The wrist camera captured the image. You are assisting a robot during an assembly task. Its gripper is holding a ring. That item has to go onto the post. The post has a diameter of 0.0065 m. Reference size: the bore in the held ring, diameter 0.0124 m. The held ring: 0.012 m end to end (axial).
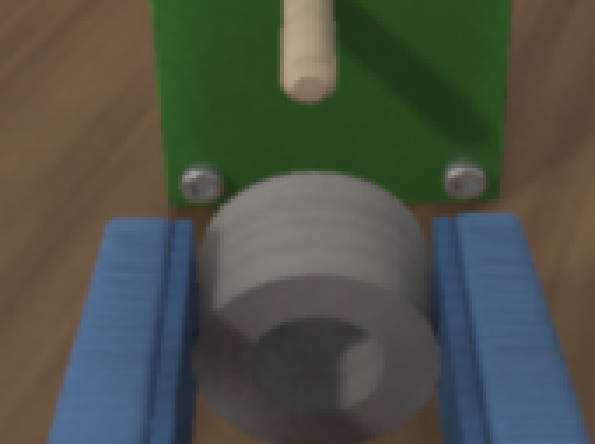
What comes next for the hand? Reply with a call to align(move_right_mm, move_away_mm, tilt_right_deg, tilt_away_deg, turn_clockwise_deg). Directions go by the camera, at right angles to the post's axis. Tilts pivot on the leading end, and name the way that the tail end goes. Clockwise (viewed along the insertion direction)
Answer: align(-0.1, -0.7, 0, 1, 0)

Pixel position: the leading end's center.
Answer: (313, 255)

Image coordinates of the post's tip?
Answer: (309, 89)

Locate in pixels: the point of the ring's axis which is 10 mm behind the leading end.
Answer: (315, 344)

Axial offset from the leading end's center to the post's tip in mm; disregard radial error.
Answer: 23 mm

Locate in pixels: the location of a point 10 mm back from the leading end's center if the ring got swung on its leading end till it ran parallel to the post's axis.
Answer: (315, 345)

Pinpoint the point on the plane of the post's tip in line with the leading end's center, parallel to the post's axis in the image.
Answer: (310, 94)

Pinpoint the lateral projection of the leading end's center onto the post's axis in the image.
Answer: (312, 250)
